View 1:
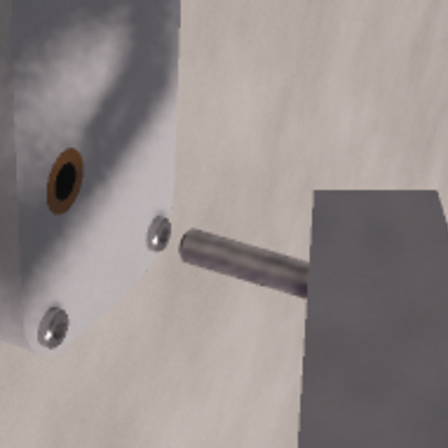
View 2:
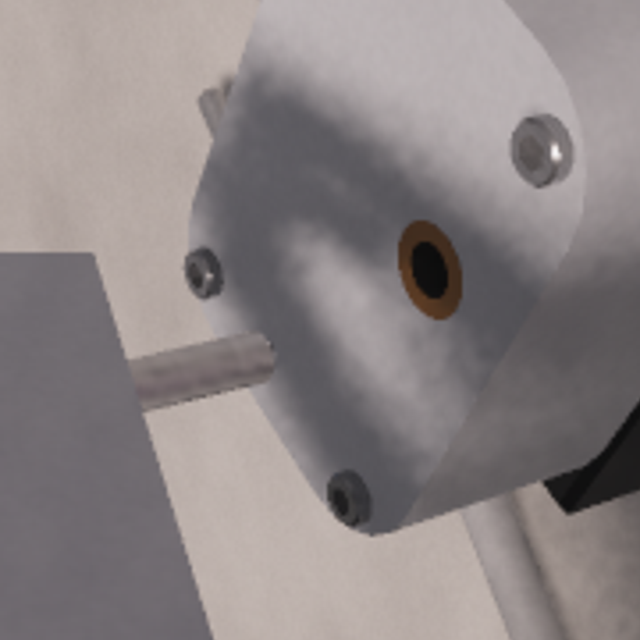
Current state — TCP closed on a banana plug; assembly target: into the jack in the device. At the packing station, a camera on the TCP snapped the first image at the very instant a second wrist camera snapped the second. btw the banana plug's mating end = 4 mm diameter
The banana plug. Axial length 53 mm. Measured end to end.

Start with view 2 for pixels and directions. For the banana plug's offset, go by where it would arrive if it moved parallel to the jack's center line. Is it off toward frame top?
No
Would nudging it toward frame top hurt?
No
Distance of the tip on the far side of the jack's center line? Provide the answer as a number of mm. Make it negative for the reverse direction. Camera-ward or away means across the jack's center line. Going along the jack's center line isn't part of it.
-3.0
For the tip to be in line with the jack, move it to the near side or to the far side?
Far side
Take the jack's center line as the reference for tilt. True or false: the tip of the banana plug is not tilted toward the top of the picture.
True
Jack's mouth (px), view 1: (65,181)
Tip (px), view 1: (183,243)
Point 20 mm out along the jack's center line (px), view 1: (219,225)
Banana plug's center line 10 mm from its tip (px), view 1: (267,268)
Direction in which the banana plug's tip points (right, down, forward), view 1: [-0.93, -0.28, 0.23]
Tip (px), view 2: (265,355)
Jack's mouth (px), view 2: (429,270)
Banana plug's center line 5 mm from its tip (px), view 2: (206,369)
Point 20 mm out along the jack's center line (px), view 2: (208,336)
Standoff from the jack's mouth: 17.5 mm
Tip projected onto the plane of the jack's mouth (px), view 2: (461,295)
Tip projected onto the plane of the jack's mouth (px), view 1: (47,204)
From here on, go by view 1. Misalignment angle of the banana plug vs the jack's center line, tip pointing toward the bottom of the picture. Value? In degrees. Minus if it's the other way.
0
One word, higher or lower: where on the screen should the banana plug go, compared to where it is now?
higher
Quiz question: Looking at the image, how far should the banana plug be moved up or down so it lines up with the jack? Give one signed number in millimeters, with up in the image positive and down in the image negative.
+3.1 mm
